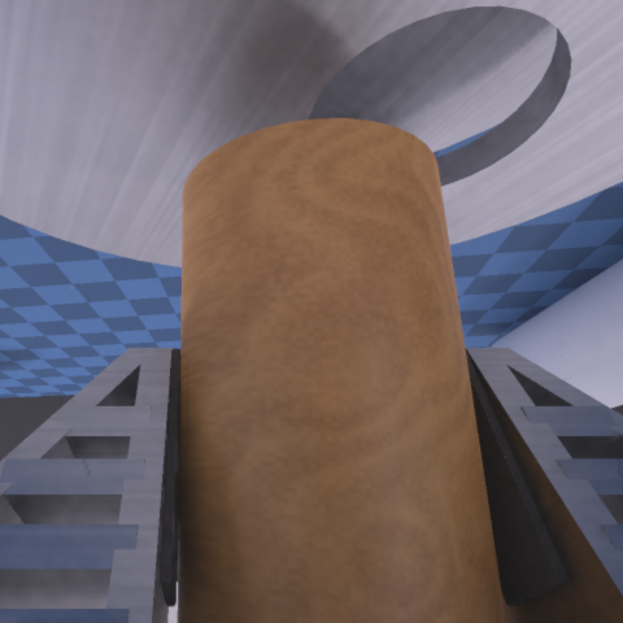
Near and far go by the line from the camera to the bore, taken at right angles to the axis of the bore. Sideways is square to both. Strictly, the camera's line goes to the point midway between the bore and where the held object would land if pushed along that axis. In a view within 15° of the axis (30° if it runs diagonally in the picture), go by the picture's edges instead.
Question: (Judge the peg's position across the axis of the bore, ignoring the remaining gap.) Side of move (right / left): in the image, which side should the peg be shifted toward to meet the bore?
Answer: Right
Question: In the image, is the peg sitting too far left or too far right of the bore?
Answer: Left
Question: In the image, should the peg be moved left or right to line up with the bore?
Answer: Right
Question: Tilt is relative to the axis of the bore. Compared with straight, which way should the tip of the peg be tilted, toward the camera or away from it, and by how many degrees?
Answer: Away from the camera, 7°
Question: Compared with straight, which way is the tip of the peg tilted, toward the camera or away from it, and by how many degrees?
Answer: Toward the camera, 7°
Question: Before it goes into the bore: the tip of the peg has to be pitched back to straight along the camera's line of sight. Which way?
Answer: Away from the lens
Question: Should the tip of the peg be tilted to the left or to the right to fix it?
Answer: The tip should be tilted to the left.
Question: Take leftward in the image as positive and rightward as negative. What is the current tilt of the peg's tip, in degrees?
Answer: -3°
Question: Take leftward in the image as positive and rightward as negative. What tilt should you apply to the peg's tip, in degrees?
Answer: 3°
